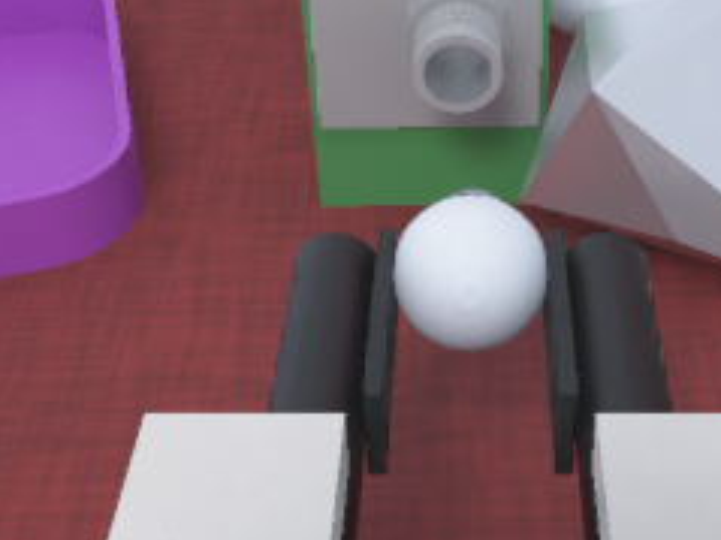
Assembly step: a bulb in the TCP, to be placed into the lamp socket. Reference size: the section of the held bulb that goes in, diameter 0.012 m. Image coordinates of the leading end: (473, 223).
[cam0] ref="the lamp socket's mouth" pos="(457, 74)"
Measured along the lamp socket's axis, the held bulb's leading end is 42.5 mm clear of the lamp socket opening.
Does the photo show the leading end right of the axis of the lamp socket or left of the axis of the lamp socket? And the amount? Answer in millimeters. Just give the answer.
3 mm right
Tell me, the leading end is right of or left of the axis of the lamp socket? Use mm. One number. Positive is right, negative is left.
3
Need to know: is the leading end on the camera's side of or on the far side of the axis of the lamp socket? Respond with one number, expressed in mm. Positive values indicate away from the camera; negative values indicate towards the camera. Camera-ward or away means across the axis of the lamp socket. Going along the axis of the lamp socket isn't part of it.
2
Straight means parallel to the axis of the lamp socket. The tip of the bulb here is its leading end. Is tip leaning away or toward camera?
away
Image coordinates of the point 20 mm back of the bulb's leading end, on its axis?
(471, 261)
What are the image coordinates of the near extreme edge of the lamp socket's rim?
(457, 44)
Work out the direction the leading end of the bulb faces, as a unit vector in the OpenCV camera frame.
[0.02, -0.20, 0.98]
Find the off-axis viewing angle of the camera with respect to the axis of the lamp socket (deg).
31
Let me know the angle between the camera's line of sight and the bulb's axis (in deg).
15
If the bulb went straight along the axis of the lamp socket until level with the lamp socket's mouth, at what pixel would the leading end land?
(473, 85)
